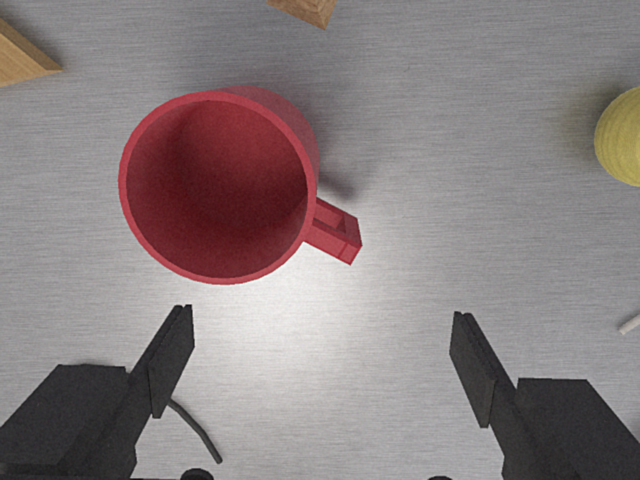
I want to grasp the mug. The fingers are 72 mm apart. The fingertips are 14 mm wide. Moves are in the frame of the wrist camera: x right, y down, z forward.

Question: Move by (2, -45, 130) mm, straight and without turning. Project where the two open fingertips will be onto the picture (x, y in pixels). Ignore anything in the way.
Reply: (259, 201) and (391, 204)

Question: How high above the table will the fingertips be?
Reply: 30 mm

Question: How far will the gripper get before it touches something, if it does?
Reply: All the way
